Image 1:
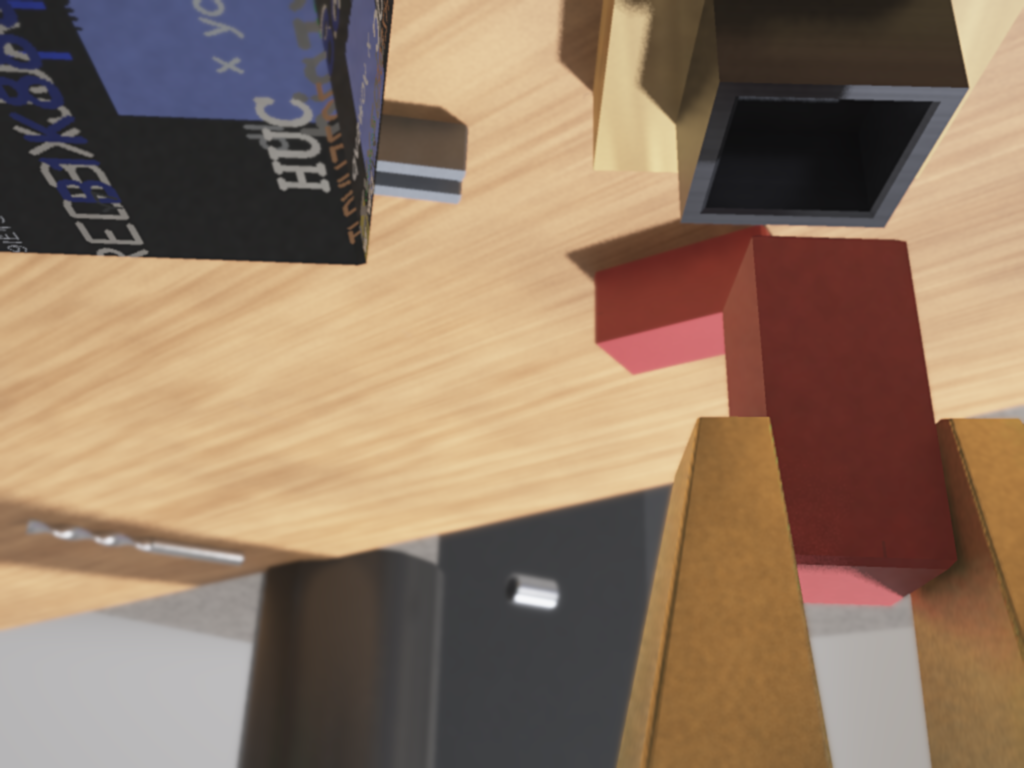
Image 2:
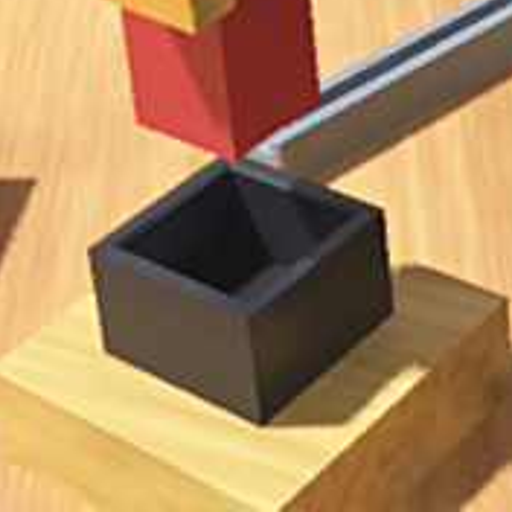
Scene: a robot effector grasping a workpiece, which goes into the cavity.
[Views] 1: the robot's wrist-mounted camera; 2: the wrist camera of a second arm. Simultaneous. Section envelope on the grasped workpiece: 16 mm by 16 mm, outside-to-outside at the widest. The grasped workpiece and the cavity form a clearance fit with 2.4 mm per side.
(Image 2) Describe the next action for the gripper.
It's lined up and straight, so slide it straight in.
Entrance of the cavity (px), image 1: (810, 162)
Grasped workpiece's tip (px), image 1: (807, 273)
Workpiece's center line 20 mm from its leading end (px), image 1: (825, 441)
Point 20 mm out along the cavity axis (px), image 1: (827, 312)
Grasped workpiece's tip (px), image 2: (229, 117)
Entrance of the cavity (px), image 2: (236, 228)
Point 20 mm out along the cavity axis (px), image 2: (218, 87)
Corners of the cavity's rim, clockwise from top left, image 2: (117, 244), (229, 164), (354, 212), (245, 299)
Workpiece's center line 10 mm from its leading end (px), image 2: (221, 44)
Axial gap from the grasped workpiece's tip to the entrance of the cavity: 15 mm
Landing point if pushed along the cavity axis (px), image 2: (242, 220)
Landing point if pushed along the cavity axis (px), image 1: (795, 164)
